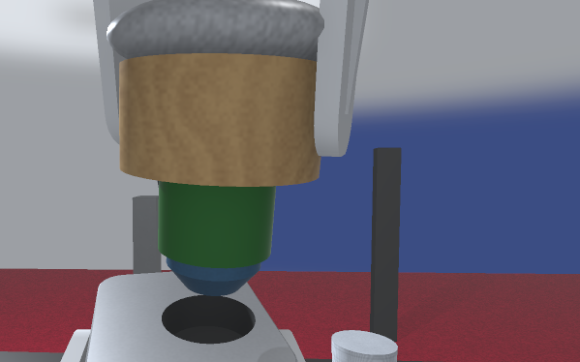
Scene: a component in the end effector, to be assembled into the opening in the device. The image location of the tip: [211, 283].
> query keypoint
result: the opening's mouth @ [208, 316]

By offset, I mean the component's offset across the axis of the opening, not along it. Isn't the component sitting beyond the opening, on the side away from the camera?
Yes
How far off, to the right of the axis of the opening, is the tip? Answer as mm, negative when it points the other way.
0.9
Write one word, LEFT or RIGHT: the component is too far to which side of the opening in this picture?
RIGHT
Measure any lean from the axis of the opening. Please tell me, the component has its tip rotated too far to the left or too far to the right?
Too far to the left.
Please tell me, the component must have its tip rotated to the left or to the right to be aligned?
To the right.
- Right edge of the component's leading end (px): [239, 285]
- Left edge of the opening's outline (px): [161, 315]
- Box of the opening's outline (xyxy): [161, 294, 255, 343]
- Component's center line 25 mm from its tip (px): [216, 183]
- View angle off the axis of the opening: 60 degrees
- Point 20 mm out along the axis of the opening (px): [208, 239]
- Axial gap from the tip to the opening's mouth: 7.9 mm
